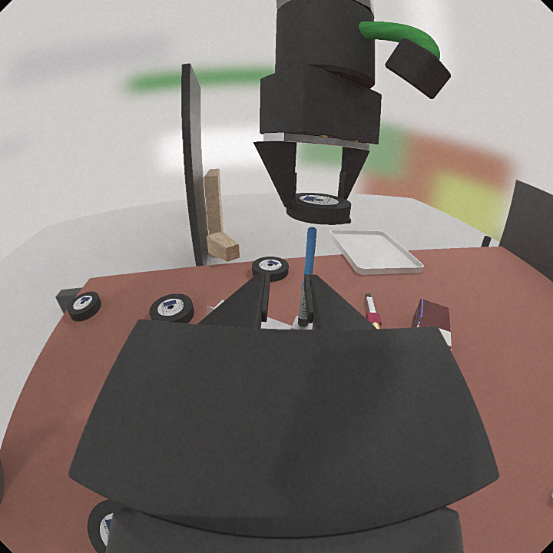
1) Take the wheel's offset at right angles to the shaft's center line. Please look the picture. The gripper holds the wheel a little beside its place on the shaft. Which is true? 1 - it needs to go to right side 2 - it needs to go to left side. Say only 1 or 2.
2
